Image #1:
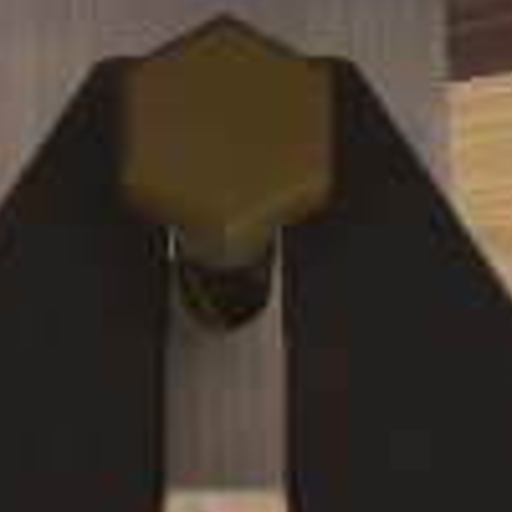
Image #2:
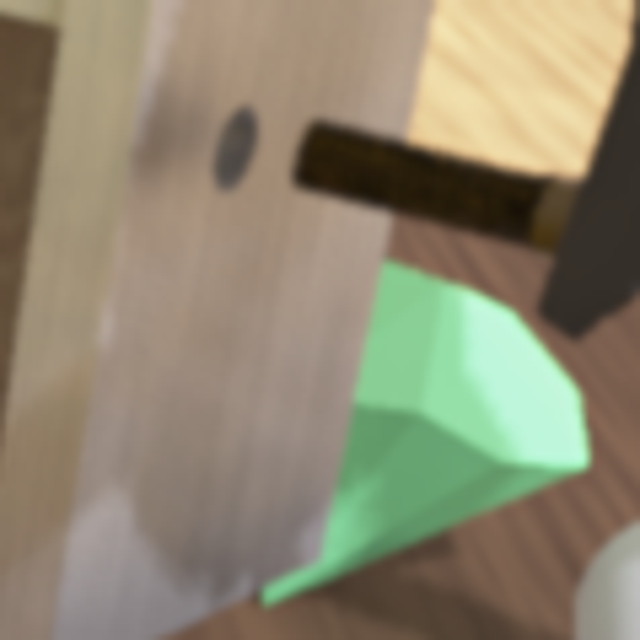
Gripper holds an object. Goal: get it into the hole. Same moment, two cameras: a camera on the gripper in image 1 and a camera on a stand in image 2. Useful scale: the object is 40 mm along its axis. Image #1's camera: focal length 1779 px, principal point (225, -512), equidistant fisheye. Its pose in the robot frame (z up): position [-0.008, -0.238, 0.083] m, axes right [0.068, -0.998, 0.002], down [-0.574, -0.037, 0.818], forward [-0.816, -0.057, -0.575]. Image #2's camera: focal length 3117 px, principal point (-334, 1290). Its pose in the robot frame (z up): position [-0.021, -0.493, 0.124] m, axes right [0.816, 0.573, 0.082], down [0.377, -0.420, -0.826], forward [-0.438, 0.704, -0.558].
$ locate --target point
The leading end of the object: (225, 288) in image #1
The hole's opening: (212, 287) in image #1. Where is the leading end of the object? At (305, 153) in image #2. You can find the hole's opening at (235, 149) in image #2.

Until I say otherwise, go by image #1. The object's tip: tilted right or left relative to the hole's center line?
Right
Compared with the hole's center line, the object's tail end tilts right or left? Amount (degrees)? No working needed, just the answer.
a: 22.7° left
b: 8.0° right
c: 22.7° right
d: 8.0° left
d
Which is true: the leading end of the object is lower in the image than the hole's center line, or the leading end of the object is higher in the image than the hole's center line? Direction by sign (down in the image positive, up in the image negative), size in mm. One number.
1.1
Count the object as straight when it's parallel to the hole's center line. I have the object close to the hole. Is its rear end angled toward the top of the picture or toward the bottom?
Top
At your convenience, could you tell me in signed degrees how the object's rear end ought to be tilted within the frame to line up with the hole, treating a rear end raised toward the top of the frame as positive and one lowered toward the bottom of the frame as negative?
-1.7°
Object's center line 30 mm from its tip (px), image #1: (225, 174)
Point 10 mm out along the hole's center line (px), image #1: (233, 262)
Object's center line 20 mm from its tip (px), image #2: (539, 213)
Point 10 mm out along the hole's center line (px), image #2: (341, 177)
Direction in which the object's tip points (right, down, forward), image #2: [-0.85, -0.37, 0.37]
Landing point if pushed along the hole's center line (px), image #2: (238, 135)
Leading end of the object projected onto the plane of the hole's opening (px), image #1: (212, 303)
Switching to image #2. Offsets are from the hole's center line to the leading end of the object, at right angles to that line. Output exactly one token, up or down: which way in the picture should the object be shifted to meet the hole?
down
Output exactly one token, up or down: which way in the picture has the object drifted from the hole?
up
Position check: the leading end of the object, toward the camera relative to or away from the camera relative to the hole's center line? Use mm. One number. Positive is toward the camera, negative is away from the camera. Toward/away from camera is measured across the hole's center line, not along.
0.2
